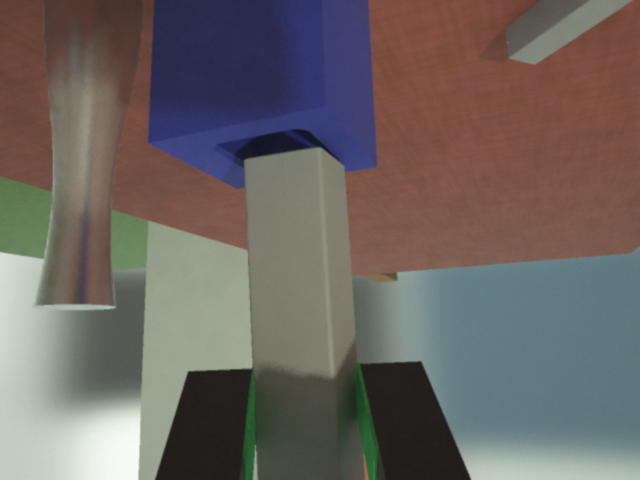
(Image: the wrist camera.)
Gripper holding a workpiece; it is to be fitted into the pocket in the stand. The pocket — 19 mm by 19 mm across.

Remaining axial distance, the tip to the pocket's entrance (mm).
2 mm

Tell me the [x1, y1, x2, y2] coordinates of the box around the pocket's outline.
[213, 129, 337, 175]

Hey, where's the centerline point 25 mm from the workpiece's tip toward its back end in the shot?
[302, 283]

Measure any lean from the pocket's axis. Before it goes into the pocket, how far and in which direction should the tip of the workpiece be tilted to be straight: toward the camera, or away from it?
5° away from the camera

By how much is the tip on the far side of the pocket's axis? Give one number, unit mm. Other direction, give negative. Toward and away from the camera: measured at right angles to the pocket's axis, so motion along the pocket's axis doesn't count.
0

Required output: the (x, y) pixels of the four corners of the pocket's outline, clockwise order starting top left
[213, 146], [302, 129], [337, 162], [259, 175]

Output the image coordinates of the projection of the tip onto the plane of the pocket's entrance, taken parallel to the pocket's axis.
[296, 155]

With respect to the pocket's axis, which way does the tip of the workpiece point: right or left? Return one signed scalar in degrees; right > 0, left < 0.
-2

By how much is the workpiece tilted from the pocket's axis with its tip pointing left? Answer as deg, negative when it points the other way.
2

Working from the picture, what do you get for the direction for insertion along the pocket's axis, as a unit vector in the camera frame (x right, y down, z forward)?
[-0.03, -0.98, 0.20]

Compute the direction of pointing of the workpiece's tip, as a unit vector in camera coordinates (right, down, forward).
[-0.06, -0.99, 0.12]

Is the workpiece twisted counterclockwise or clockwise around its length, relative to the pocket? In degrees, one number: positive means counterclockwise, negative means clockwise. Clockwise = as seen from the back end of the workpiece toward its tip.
-2

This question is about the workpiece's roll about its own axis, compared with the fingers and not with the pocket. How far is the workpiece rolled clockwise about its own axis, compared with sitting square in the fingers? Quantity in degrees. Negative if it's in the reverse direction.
-22

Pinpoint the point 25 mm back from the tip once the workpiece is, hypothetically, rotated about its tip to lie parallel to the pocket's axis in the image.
[298, 283]

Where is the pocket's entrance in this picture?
[278, 155]

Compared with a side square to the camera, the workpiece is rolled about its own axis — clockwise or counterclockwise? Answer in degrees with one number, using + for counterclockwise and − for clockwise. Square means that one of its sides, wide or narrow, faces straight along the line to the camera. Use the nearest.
21
